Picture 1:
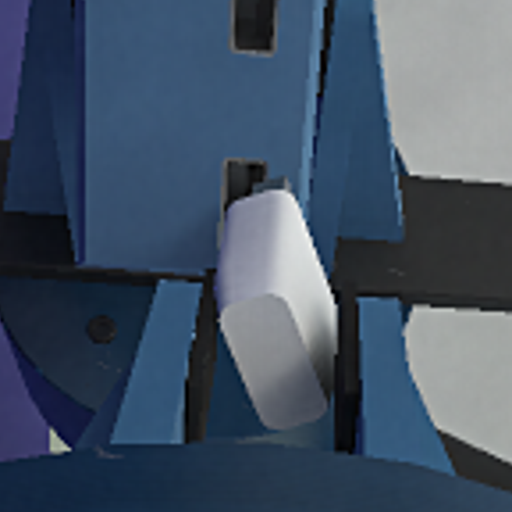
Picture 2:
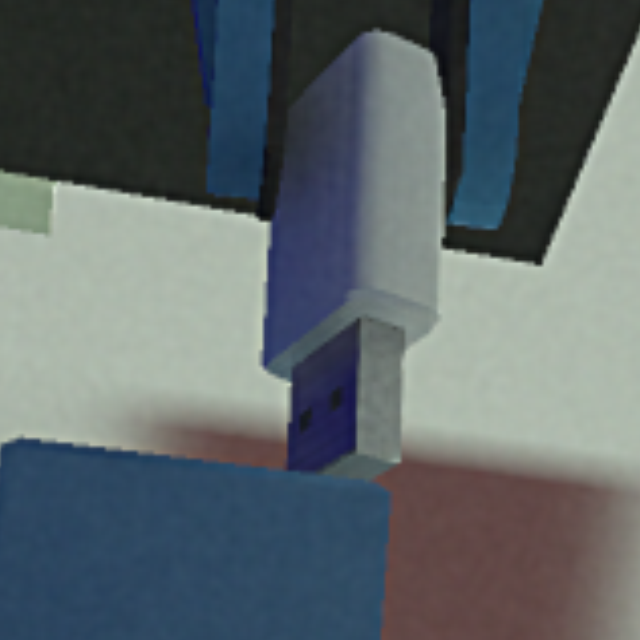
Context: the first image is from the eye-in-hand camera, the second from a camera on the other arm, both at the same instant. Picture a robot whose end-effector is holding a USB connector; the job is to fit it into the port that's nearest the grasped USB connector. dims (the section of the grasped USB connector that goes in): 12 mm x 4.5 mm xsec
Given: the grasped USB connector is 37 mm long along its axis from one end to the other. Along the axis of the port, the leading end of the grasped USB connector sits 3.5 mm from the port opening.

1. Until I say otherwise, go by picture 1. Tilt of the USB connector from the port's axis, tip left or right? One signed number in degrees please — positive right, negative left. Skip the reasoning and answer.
1.4

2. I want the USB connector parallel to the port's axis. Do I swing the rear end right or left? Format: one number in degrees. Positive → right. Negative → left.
1.4

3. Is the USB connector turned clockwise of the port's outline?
No.

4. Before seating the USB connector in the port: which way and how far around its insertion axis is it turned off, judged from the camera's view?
counterclockwise 23.5°

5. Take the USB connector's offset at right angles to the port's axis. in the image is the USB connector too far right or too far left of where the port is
too far right

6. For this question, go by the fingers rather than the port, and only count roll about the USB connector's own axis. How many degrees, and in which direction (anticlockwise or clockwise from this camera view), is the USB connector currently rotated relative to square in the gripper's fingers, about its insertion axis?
23.5°, anticlockwise
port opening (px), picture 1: (243, 206)
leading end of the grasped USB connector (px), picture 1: (285, 221)
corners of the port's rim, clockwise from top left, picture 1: (226, 160), (264, 164), (259, 250), (222, 247)
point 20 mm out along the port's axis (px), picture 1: (238, 279)
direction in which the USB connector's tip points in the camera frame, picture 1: [-0.09, -0.51, 0.86]
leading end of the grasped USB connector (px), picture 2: (341, 479)
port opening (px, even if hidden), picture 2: (273, 511)
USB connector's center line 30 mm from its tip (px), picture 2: (356, 159)
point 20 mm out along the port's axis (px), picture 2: (292, 289)
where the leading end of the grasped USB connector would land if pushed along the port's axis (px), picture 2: (337, 519)
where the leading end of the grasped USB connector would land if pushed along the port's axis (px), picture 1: (285, 209)

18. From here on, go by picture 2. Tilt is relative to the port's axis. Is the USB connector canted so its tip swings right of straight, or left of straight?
Right

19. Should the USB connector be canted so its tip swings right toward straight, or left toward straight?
Left
